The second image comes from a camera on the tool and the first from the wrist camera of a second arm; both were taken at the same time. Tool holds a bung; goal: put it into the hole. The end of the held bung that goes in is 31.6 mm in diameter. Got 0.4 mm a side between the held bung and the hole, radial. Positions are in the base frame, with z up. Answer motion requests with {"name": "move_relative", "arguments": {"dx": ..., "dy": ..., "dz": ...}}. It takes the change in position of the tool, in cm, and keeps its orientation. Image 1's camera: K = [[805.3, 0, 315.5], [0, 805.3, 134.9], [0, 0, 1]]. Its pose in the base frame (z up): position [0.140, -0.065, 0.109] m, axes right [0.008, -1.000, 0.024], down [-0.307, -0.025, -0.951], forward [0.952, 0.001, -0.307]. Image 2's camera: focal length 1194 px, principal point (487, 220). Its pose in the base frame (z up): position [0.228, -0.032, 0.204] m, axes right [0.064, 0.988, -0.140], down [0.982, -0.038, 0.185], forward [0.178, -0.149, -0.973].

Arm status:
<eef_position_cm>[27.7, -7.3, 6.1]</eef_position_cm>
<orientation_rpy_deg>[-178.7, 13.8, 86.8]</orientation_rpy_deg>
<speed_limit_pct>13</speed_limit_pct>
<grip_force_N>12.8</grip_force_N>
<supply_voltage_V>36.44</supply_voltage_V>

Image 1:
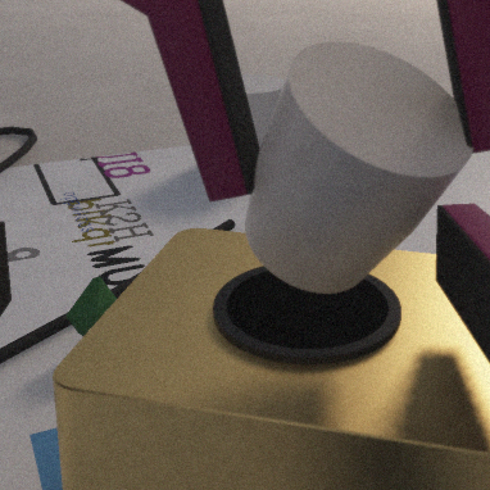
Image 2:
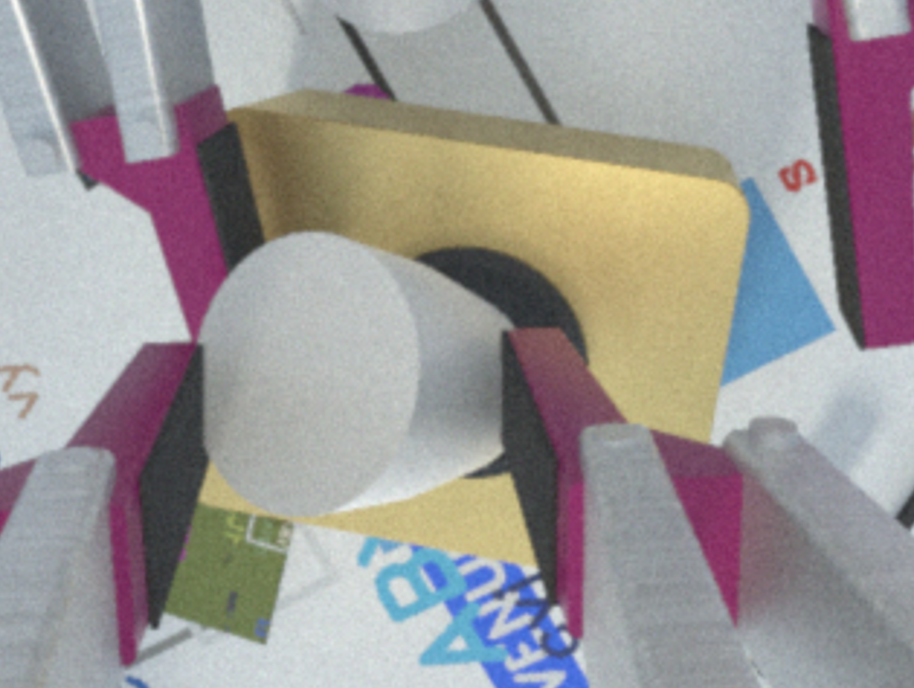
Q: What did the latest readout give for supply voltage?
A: 36.44 V

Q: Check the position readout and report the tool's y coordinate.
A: -7.3
